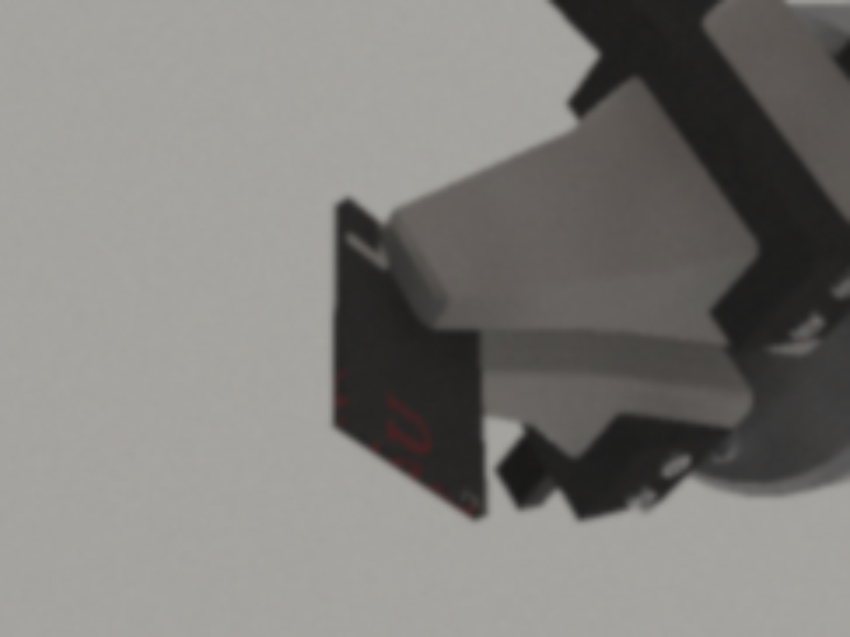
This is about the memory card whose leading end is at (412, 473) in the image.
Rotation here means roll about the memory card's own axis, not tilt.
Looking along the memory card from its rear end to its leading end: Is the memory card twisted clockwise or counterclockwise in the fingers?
counterclockwise
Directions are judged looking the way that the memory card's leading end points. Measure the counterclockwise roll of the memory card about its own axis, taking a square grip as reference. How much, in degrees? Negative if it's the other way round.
25
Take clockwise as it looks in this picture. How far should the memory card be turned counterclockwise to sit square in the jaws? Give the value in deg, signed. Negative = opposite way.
25
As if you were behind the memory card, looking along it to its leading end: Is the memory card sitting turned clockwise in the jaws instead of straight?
no
